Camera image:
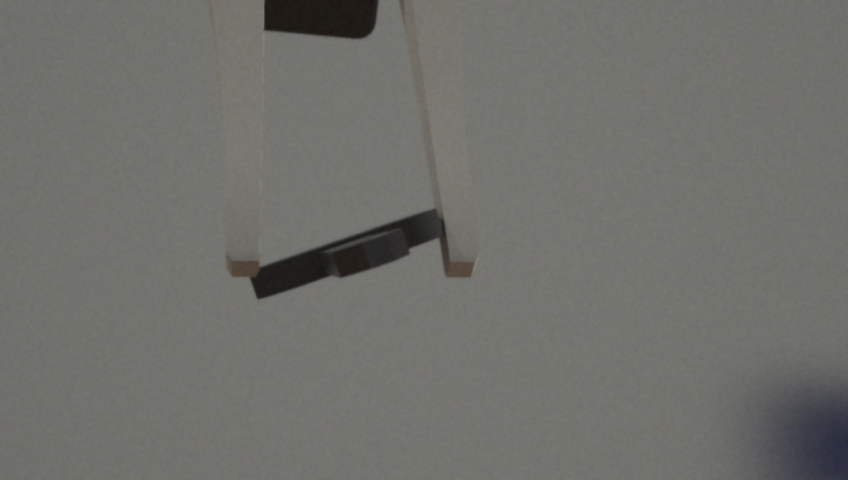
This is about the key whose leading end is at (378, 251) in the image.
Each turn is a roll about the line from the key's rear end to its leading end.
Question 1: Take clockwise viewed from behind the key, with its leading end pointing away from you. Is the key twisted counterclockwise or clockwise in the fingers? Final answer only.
clockwise
